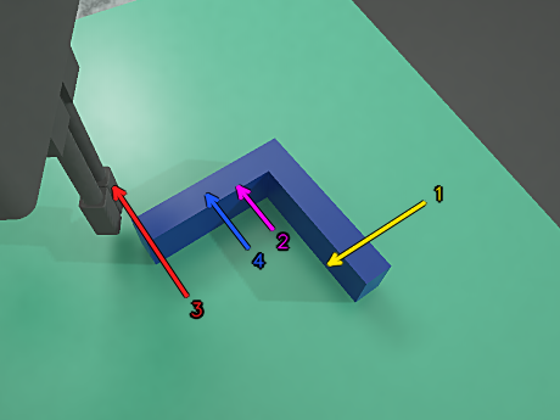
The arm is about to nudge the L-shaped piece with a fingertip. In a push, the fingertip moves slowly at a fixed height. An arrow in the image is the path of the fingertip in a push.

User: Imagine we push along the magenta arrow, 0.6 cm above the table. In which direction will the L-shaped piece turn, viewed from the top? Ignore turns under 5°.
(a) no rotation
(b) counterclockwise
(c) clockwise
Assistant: a
